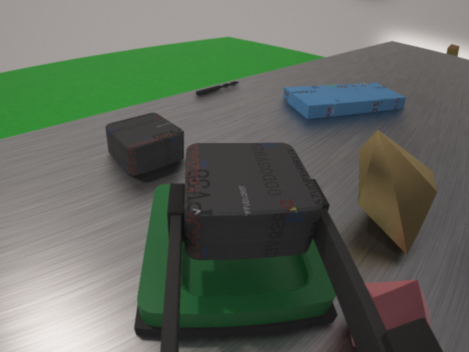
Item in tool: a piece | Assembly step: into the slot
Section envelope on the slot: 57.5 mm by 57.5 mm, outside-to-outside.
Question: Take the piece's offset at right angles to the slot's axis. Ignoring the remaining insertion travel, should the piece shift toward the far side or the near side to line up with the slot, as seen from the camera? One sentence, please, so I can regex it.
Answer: It should shift toward the far side.
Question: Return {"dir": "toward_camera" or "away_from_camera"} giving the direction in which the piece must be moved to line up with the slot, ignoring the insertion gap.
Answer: {"dir": "away_from_camera"}
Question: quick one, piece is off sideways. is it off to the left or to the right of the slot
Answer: to the left
